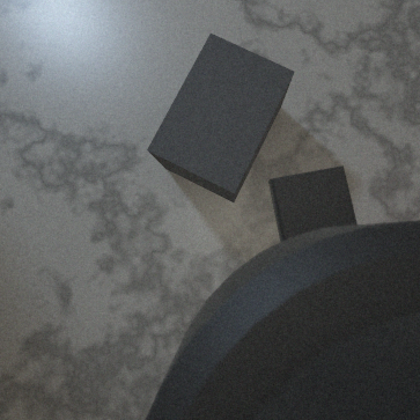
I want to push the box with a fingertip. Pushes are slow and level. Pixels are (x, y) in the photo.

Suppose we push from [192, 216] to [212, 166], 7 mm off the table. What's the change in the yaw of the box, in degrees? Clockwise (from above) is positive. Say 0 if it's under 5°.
0

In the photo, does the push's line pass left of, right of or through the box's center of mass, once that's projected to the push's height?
Through it

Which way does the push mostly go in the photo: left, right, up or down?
up
